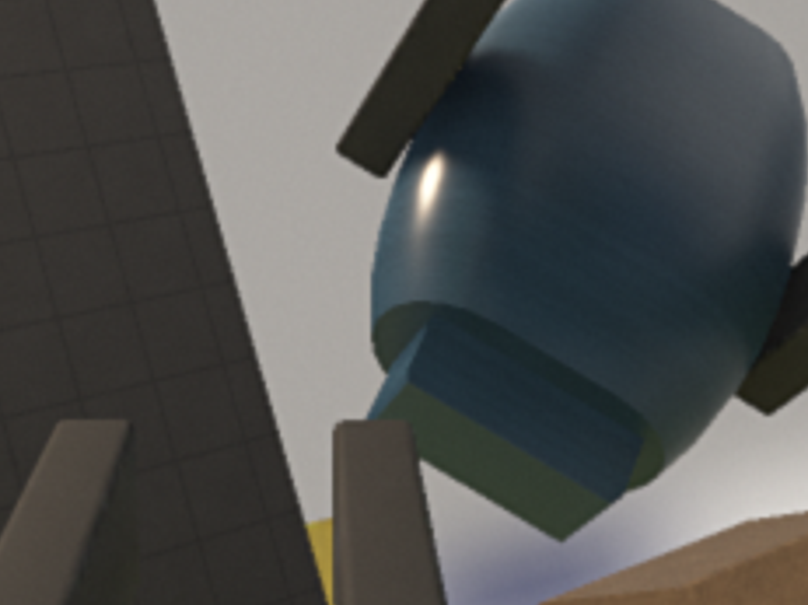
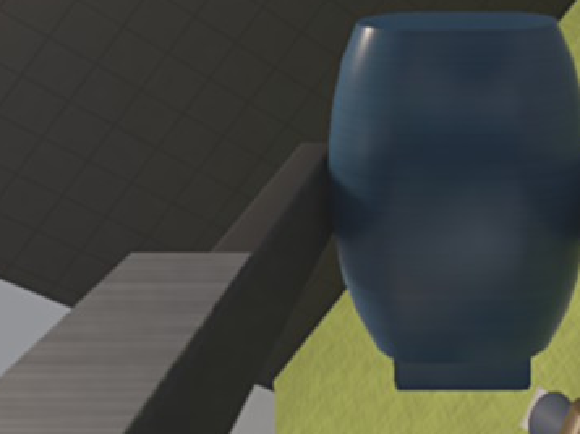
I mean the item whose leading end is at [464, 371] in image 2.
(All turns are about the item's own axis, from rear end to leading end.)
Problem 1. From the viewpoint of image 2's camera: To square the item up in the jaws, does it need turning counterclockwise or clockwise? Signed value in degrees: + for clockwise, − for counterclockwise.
0
